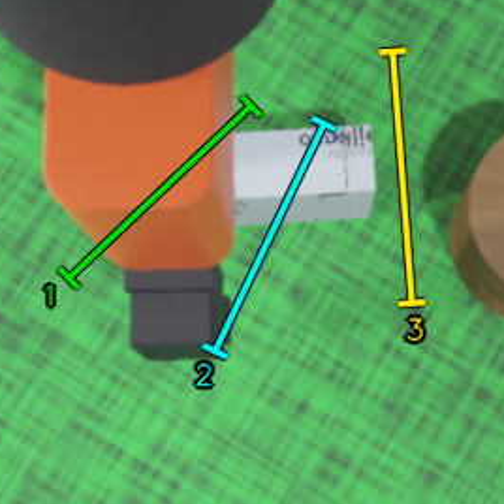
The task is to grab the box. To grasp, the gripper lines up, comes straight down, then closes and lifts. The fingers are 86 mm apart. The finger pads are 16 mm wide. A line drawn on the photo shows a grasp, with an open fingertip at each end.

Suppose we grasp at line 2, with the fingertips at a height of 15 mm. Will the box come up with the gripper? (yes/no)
yes
